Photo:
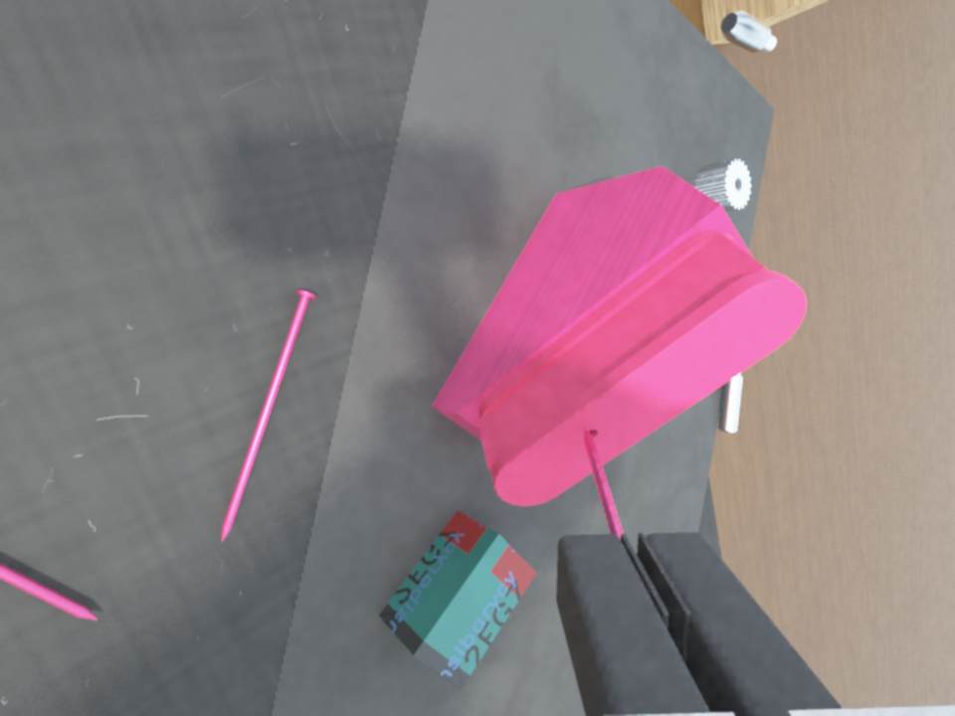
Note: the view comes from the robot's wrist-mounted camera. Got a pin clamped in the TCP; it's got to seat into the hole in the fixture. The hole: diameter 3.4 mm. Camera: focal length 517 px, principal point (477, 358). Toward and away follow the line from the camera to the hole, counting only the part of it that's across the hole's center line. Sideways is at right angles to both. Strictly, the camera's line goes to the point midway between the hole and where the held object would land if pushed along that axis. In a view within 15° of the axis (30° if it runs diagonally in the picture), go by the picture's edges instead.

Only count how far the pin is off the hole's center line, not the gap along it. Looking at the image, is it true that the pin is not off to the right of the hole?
Yes
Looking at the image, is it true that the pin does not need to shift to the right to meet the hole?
No
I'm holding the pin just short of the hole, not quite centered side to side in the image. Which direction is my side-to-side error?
Leftward.
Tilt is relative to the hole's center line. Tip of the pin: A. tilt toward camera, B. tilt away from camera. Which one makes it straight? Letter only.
A
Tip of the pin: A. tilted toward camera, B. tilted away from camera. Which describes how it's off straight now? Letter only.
B
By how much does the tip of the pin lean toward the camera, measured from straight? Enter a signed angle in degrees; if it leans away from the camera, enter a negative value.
-5°
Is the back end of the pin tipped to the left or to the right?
left
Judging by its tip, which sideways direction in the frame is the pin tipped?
Right
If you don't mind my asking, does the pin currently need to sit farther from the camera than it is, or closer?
farther
